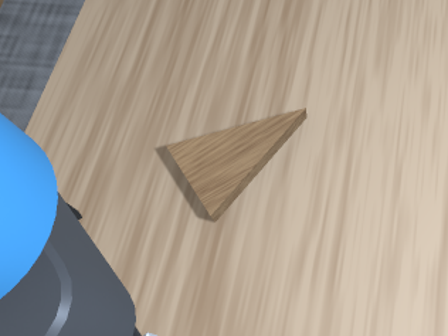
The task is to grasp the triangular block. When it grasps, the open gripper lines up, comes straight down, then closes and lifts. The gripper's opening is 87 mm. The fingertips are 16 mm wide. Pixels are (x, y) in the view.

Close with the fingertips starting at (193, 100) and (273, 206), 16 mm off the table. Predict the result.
A finger catches its edge, and pushes it aside.
